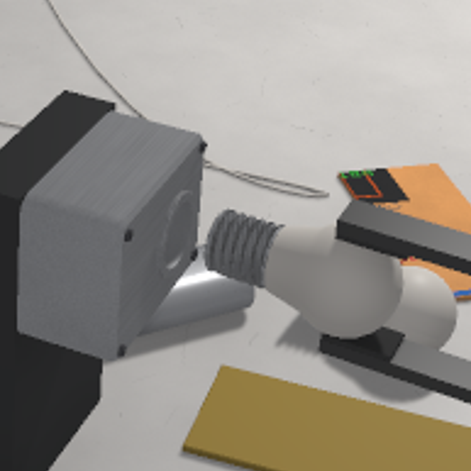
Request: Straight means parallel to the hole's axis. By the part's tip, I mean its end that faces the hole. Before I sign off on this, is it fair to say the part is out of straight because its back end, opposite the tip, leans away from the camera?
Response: No
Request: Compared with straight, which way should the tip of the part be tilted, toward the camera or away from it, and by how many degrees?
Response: Toward the camera, 6°
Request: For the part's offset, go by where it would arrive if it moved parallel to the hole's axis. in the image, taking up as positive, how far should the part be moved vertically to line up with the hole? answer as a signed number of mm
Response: -2.3 mm
